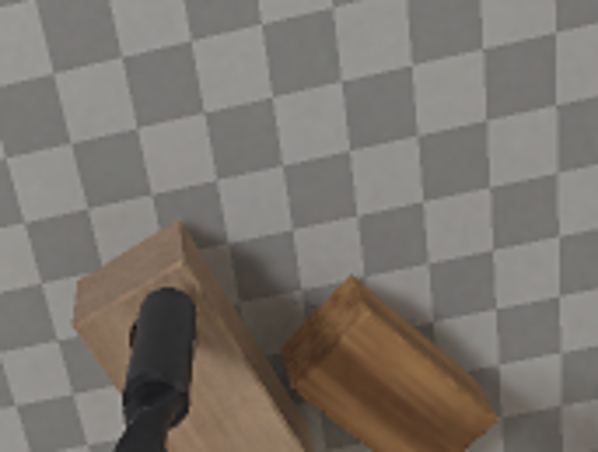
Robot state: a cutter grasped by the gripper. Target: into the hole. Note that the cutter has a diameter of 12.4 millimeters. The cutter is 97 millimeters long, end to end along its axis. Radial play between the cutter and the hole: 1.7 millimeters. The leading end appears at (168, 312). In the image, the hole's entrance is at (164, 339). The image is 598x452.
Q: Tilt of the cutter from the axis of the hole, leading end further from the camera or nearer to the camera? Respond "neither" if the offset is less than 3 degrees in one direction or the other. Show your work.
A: If it were straight, the cutter would be seen about 22° from end-on
It's seen about 22° from end-on
Its rear end leans 22 - 22 = 0°
Answer: neither
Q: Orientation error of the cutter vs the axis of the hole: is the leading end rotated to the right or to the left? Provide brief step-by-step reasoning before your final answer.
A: Leading end at (168, 312)
50 mm back along its center line: (153, 421)
If it were straight, that would be at (174, 423)
The difference has a component of 21.5 px to the left
At about 5.72 px/mm, that's 21.5 / 5.72 = 3.8 mm
Its rear end leans asin(3.8 / 50) = 4° that way, so its leading end points to the right
Answer: Right
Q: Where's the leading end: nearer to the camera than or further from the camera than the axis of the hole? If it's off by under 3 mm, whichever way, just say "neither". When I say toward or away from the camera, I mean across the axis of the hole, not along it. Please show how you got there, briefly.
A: Leading end at (168, 312), hole at (164, 339)
Gap along the axis ≈ 5.6 mm
Pushed straight in, it lands at (167, 302)
Its miss has a component of 37.2 px nearer to the camera
Scale that way ≈ 4.21 px/mm
Offset = 37.2 / 4.21 = 8.8 mm
Answer: Nearer
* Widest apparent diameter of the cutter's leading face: 46 px
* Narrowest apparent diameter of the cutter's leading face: 43 px
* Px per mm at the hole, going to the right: 4.5
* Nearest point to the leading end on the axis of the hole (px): (164, 350)
